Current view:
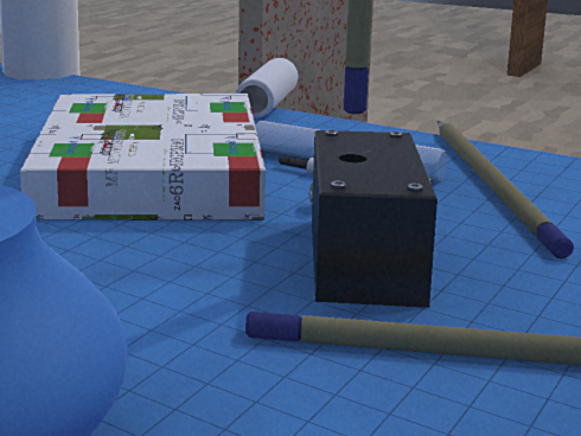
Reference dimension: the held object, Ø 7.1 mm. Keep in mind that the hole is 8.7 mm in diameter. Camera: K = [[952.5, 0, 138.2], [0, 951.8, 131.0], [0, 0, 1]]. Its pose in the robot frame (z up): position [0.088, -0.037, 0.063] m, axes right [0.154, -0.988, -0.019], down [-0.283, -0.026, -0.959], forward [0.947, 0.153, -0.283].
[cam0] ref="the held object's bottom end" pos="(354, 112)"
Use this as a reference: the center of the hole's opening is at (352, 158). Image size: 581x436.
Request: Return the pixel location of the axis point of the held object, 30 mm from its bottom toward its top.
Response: (359, 16)
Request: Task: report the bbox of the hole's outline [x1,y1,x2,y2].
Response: [338, 154, 366, 162]
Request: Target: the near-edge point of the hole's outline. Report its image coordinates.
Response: (352, 162)
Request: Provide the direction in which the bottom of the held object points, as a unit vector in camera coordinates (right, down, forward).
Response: [0.01, 0.96, 0.28]
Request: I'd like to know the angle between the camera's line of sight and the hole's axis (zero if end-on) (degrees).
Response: 72.1°
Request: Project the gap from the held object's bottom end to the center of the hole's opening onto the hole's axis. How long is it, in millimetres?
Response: 14.9 mm
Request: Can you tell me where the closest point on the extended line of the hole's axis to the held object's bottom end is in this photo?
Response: (354, 112)
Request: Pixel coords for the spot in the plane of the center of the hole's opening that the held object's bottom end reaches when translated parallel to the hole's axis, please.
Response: (352, 157)
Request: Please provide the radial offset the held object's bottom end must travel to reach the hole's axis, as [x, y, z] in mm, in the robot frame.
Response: [-0.6, -0.1, 0.0]
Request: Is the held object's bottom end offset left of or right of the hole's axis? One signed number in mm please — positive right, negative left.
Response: -0.1
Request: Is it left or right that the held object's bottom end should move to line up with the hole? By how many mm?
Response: right, 0.1 mm
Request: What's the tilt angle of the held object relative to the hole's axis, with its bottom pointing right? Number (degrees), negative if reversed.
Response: -0.3
